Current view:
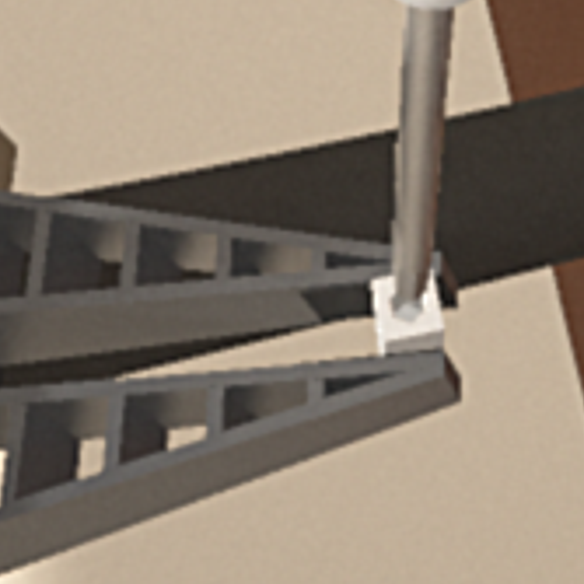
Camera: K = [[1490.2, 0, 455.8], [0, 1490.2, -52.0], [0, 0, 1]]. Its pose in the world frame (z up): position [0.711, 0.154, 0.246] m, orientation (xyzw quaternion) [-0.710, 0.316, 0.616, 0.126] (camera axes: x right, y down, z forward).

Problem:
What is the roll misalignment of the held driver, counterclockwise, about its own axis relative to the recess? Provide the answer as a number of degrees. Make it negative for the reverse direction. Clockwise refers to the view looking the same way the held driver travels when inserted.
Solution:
-1.2
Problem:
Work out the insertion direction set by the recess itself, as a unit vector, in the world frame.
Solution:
[-1.00, 0.00, -0.03]
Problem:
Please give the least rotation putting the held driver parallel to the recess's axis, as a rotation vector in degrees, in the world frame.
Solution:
[0, -3, 0]
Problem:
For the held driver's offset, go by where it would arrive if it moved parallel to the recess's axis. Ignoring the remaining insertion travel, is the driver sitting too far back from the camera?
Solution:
No.
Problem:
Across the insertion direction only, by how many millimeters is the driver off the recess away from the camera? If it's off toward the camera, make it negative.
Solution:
-1.9 mm
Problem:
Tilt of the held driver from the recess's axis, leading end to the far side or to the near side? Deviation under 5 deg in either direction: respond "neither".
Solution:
neither
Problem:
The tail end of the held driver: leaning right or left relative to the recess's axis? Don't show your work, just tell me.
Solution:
right
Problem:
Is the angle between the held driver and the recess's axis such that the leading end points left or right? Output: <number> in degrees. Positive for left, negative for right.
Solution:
+2.7
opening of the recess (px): (407, 304)
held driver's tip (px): (410, 285)
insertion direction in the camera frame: [-0.01, 0.60, 0.80]
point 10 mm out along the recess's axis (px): (406, 277)
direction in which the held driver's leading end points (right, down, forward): [-0.05, 0.61, 0.79]
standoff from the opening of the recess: 11.2 mm
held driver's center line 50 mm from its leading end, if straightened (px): (403, 116)
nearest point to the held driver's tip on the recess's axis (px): (406, 274)
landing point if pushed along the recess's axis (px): (411, 315)
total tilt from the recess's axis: 2.7 deg
